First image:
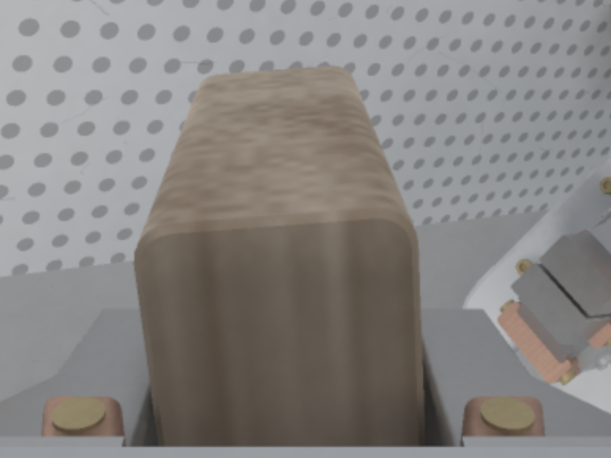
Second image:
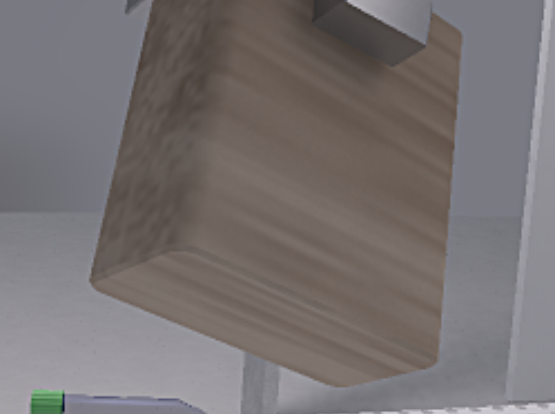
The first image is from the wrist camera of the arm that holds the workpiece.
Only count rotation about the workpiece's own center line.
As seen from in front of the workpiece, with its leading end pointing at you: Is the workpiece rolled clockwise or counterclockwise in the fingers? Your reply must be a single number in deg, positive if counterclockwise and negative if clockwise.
-4
